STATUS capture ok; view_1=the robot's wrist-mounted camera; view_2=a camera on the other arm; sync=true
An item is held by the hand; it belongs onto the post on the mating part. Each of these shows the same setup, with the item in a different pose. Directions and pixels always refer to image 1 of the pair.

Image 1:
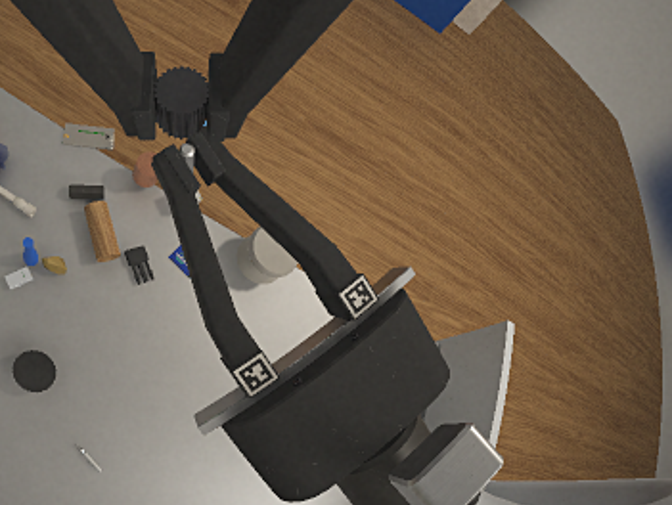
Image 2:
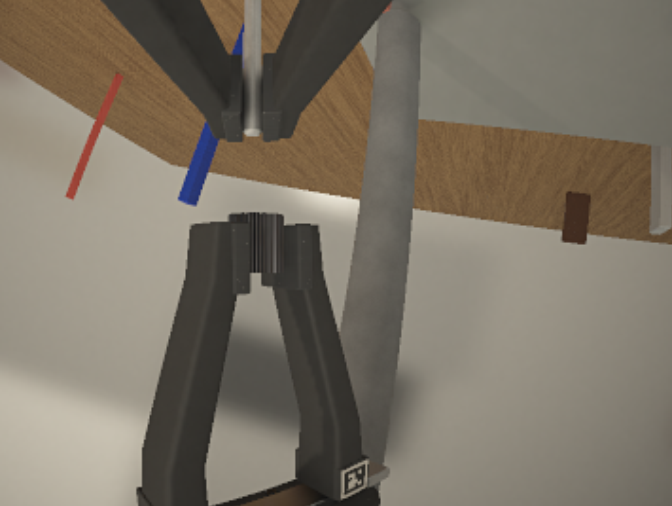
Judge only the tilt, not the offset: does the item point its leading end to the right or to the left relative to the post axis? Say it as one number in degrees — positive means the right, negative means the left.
-1.3

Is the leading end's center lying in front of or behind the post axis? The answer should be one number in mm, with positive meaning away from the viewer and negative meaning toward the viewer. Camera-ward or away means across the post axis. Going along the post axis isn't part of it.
+1.7

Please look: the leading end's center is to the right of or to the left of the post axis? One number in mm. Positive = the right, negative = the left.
-2.3

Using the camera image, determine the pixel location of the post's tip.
(186, 149)

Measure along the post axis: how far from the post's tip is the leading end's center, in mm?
29.8 mm

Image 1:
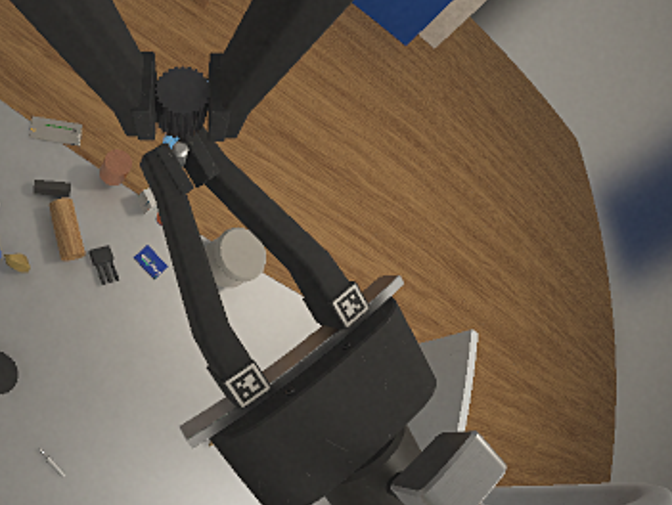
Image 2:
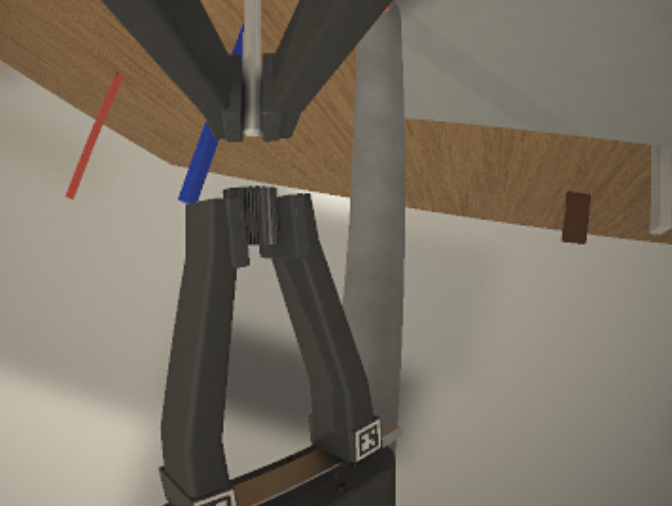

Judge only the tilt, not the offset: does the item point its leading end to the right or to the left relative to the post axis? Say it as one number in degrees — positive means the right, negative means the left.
+2.5

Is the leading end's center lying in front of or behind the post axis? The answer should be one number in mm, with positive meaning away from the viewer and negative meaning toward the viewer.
+4.9

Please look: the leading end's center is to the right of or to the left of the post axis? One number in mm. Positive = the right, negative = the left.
-3.0

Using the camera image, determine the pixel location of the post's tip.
(180, 148)

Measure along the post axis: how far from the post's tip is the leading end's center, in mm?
19.8 mm

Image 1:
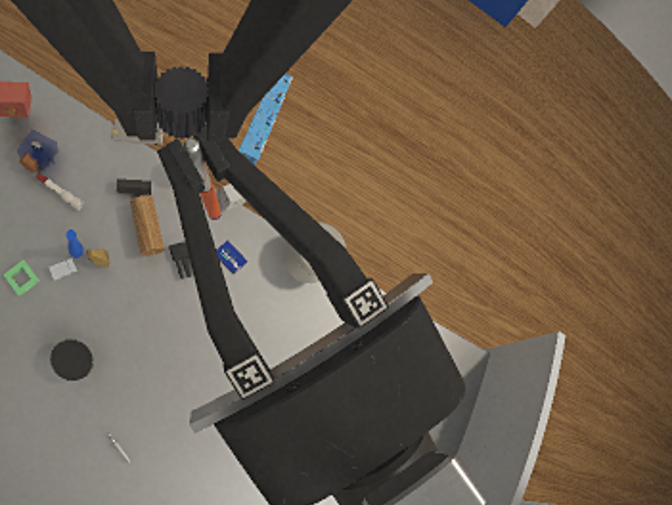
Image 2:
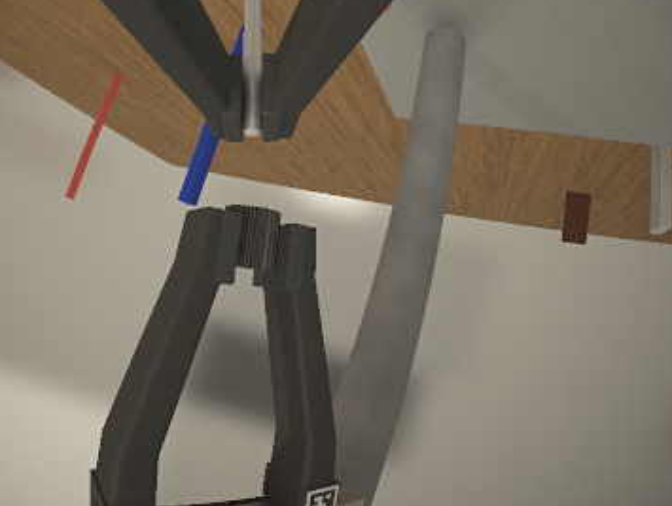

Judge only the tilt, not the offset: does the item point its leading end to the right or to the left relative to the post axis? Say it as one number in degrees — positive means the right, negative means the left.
-8.0

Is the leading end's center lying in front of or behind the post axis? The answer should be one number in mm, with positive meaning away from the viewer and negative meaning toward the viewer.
-0.1

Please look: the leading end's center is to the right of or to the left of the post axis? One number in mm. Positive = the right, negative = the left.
0.0

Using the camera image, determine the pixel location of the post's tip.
(191, 143)

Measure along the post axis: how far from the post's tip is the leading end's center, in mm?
28.3 mm

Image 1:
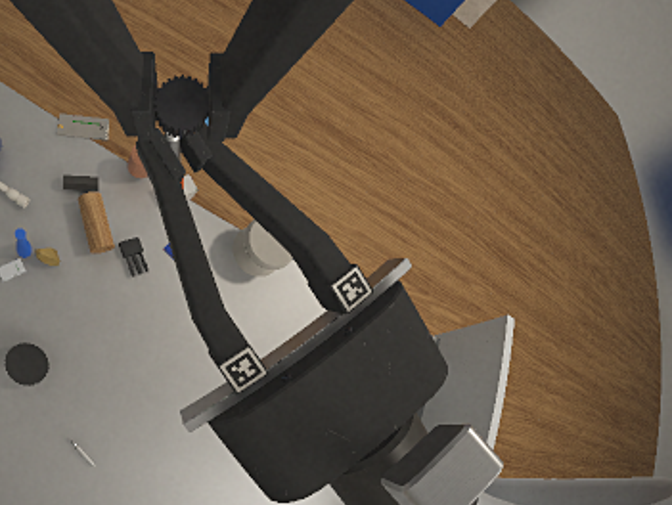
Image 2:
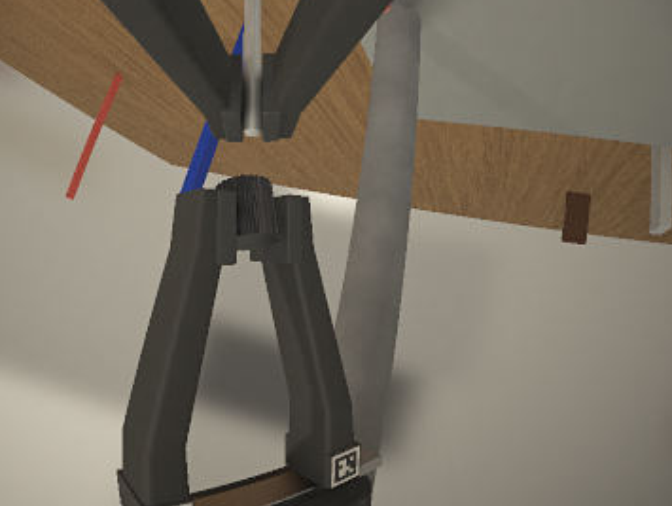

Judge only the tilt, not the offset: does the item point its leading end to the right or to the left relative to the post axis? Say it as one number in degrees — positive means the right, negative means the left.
-1.7

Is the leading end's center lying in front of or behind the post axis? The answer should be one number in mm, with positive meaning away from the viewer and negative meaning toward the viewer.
-0.5

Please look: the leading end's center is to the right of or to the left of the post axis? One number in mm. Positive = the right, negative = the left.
+4.1

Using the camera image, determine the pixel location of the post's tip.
(171, 133)

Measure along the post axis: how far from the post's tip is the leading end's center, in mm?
20.0 mm
